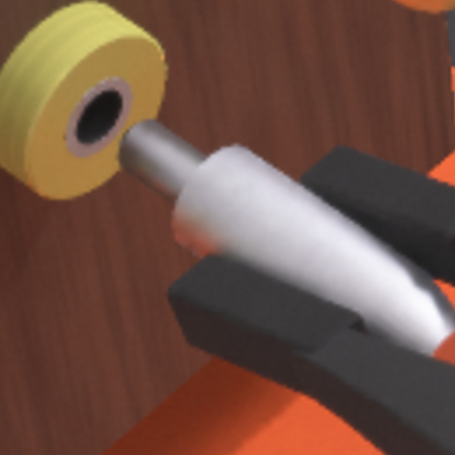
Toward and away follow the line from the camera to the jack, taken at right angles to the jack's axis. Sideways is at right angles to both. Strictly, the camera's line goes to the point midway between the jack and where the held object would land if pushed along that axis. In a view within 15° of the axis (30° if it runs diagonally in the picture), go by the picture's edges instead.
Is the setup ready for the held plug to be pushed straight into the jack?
Yes. It's lined up and straight, so guide it straight in.
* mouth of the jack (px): (98, 117)
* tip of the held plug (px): (132, 140)
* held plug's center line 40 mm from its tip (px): (438, 353)
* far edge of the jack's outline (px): (113, 127)
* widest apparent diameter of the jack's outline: 64 px
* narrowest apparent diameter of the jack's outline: 35 px
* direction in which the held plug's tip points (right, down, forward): [-0.73, -0.41, 0.54]
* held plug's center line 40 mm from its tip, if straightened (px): (436, 355)
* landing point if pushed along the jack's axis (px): (98, 116)
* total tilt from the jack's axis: 0°
